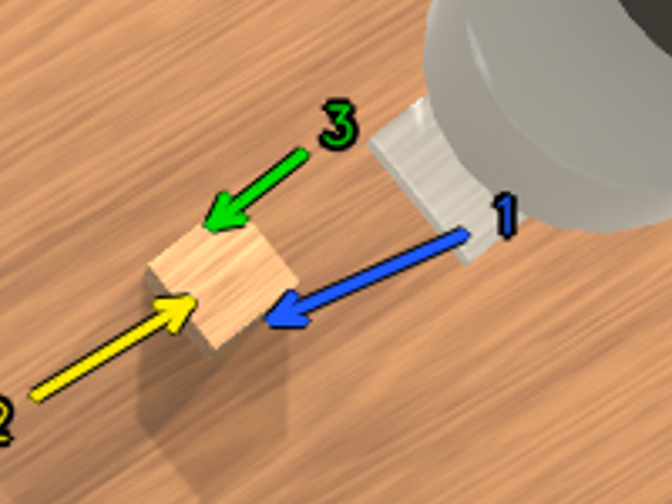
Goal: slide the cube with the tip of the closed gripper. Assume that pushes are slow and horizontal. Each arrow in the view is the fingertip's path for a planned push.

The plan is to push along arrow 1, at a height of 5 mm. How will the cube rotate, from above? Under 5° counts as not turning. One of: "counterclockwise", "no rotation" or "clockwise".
clockwise
